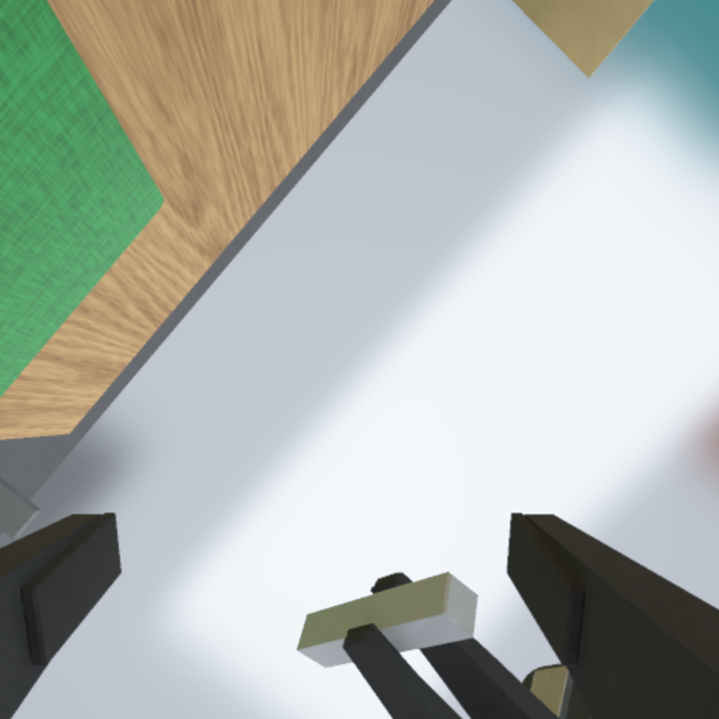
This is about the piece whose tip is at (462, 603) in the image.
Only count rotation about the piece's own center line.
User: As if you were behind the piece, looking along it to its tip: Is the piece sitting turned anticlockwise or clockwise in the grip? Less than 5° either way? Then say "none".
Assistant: Clockwise
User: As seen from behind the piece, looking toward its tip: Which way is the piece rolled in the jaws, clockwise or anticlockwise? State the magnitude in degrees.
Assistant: Clockwise, 15°
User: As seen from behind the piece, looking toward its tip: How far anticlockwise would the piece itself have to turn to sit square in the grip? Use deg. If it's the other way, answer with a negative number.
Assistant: 15
